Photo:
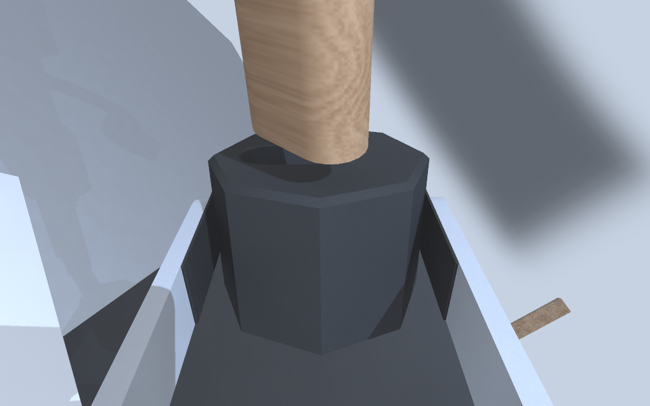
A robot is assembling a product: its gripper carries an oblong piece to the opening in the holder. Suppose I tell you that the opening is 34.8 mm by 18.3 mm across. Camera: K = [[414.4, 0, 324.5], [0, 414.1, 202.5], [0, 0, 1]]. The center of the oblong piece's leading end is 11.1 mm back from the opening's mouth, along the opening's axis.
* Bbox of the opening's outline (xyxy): [239, 144, 354, 163]

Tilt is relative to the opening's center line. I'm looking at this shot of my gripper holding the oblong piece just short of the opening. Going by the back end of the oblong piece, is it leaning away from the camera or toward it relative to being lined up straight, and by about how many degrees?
Toward the camera, 11°

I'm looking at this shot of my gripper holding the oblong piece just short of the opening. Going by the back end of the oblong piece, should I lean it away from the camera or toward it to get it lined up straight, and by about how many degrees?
Away from the camera, 11°
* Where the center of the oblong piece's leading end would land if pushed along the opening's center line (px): (308, 175)

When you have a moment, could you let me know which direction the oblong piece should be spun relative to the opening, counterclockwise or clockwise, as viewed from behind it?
Counterclockwise
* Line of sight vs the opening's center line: 71°

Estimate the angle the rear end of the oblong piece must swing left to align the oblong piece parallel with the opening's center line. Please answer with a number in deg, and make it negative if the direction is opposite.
-2
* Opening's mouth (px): (297, 153)
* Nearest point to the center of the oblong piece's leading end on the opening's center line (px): (296, 117)
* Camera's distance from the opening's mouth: 12.7 cm
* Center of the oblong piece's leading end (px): (307, 134)
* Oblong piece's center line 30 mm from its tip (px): (300, 5)

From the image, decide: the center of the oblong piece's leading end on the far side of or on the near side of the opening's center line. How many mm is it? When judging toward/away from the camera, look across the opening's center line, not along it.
Near side, 18.3 mm

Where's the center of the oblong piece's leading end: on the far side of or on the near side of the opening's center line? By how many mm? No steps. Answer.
Near side, 18.3 mm
